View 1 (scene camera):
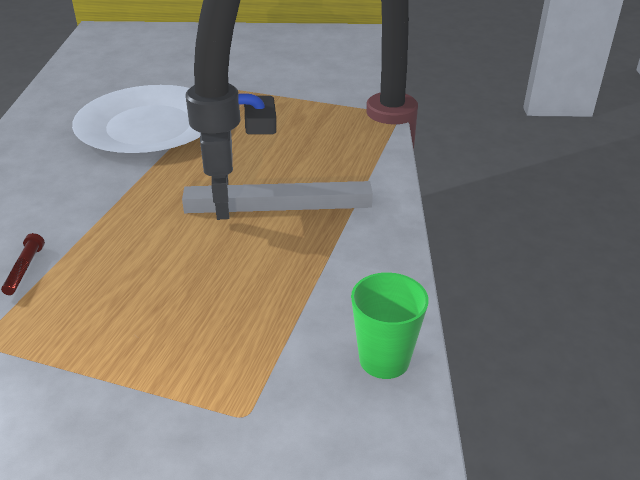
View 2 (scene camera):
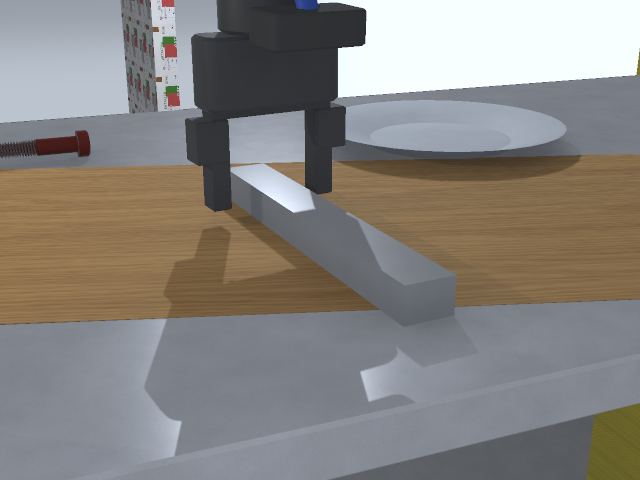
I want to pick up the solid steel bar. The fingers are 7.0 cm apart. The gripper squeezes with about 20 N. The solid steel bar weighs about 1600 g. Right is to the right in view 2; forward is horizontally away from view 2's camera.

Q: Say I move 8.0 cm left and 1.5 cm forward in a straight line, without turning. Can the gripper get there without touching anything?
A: No.
